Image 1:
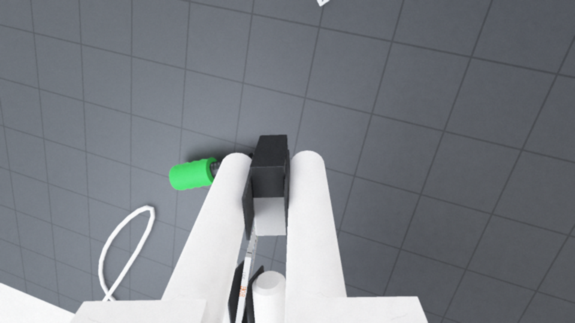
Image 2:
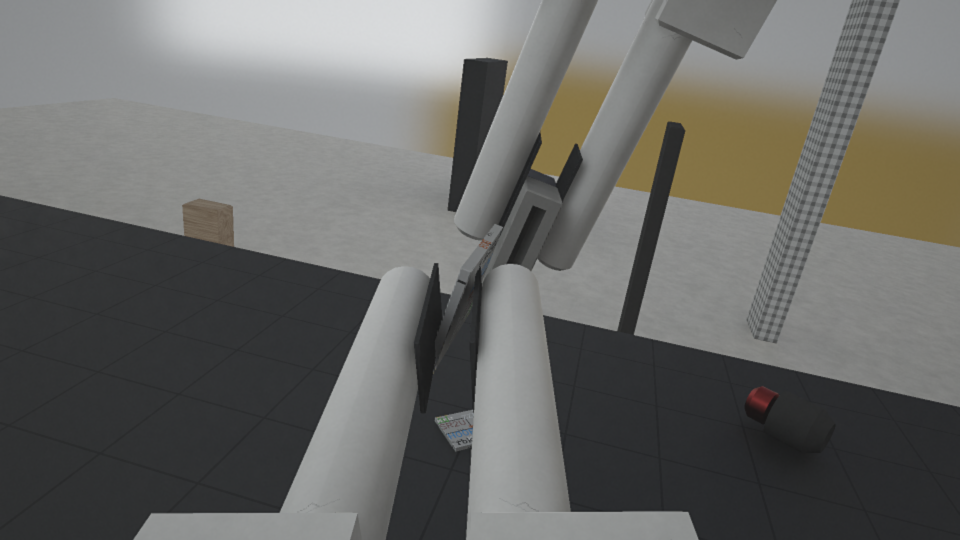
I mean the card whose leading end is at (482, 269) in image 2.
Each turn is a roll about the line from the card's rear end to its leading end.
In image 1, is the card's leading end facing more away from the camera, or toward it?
Toward

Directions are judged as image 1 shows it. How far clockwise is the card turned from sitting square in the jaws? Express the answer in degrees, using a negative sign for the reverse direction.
-22
